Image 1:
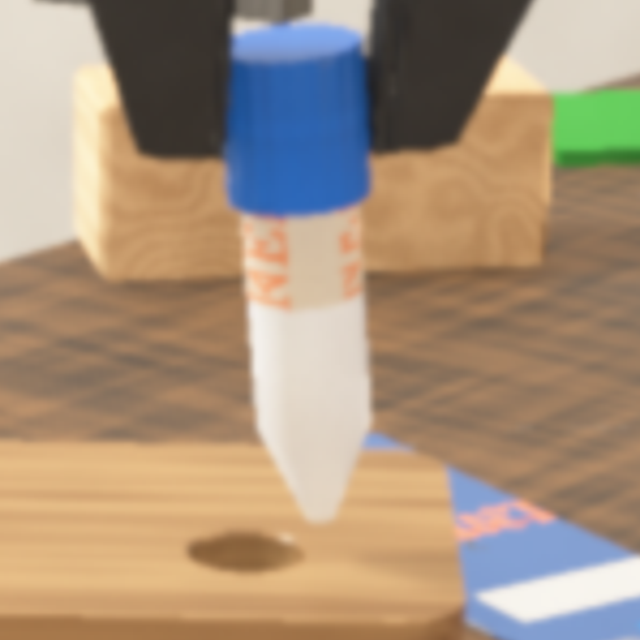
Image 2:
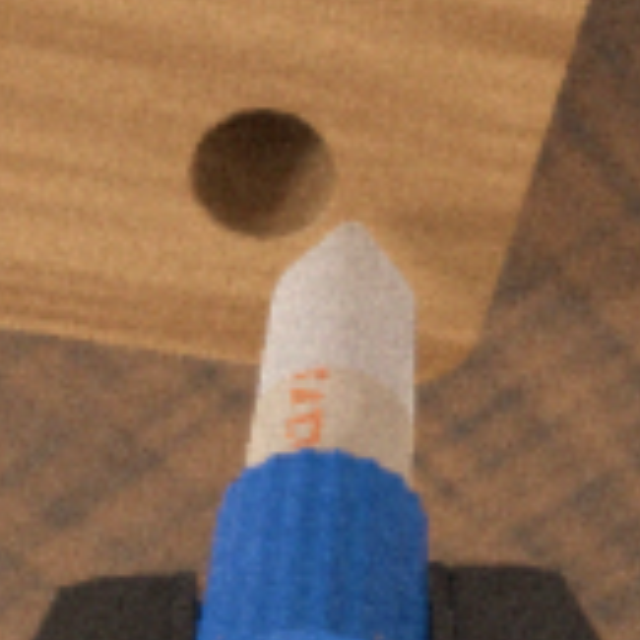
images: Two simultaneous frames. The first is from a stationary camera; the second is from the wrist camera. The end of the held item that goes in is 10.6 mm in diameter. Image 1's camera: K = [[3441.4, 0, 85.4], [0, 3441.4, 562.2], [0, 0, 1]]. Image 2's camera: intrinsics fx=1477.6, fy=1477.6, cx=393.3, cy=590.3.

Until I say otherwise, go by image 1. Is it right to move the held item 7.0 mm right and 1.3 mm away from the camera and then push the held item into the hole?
Not yet. That move goes the wrong way. Tilt the held item's tail end 5.1° right and 2.7° away from the camera, pivoting on its leading end. Shift the held item 7.0 mm left and 1.3 mm away from the camera. Then push it straight in.
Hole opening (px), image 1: [246, 551]
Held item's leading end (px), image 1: [320, 516]
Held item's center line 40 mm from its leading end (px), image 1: [293, 108]
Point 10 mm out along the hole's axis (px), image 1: [248, 452]
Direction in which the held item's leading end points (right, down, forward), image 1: [0.09, 0.92, 0.39]
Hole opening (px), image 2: [265, 178]
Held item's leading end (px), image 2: [351, 236]
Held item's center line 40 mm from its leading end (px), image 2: [314, 625]
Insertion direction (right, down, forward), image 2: [-0.06, -0.72, 0.70]
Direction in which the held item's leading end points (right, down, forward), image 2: [0.04, -0.73, 0.68]
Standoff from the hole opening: 4.1 mm
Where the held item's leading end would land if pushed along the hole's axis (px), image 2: [349, 208]
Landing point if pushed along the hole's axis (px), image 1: [319, 557]
